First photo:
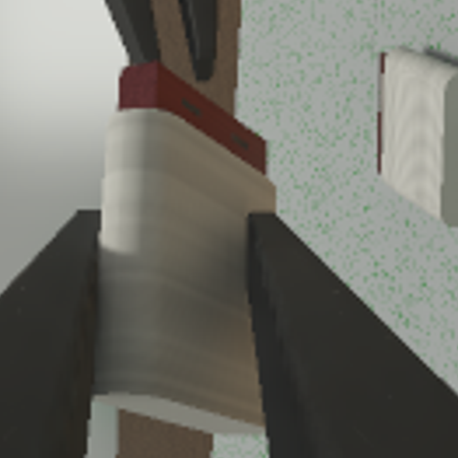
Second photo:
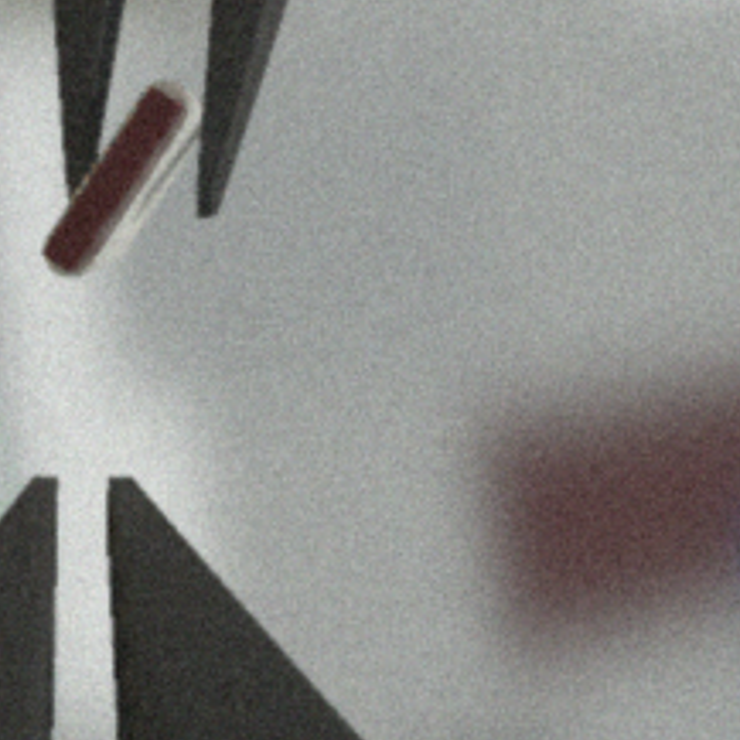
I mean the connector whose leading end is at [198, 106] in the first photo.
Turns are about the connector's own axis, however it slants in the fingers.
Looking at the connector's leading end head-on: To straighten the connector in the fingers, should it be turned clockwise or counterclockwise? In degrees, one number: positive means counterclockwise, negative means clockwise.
31.0
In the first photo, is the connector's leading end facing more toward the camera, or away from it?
away
